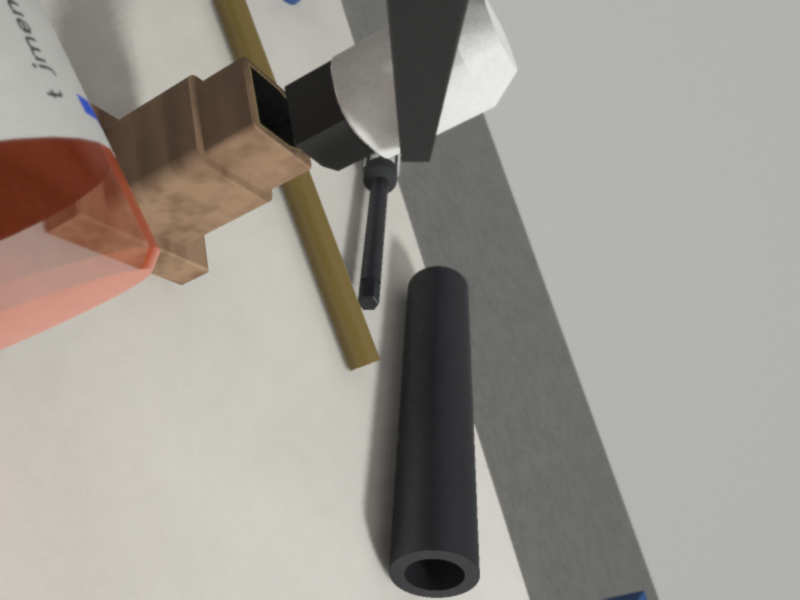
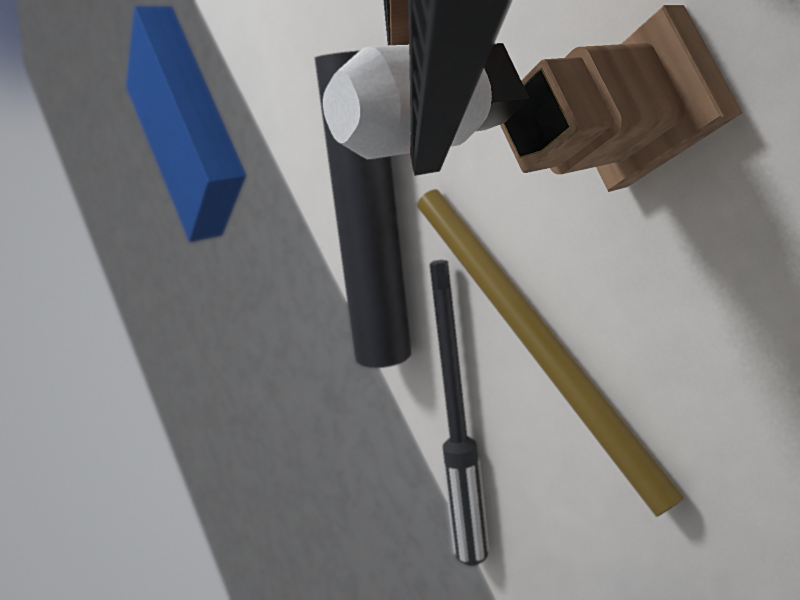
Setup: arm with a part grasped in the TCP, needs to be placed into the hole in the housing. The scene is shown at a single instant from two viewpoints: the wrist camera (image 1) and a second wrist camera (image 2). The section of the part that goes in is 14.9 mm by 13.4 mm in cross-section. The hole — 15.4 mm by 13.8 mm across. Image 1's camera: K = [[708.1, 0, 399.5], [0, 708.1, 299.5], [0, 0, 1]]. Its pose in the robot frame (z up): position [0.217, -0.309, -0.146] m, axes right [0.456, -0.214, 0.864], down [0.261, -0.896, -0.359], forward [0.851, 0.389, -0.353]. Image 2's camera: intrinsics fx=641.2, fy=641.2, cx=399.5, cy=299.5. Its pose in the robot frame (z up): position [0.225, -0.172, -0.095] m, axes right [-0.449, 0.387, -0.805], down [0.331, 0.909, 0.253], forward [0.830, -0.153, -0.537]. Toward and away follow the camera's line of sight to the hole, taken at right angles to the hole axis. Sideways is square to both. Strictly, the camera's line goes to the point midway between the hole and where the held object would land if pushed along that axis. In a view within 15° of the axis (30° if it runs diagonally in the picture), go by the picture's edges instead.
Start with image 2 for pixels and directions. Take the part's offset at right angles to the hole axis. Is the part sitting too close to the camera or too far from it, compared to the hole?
Too far

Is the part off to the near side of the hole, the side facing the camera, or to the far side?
far

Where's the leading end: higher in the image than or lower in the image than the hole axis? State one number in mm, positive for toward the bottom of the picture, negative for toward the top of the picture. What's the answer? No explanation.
-6

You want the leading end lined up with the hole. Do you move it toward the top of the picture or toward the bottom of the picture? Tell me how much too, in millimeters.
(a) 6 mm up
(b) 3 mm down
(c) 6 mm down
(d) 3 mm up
c

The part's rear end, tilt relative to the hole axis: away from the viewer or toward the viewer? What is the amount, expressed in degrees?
0°
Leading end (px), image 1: [311, 134]
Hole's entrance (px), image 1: [279, 113]
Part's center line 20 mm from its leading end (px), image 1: [403, 86]
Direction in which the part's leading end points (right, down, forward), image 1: [-0.87, 0.35, 0.35]
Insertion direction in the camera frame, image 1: [-0.86, 0.36, 0.35]
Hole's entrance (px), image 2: [532, 118]
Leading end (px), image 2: [496, 92]
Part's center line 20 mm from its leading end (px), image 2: [423, 99]
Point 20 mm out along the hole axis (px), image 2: [463, 129]
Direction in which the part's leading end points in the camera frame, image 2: [0.81, -0.25, 0.53]
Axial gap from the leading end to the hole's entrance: 6 mm
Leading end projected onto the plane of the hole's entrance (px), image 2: [515, 90]
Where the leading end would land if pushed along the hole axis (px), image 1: [287, 148]

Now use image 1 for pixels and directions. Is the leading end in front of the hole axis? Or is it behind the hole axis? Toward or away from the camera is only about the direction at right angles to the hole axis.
In front

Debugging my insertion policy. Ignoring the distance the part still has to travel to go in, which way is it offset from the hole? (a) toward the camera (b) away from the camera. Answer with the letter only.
a
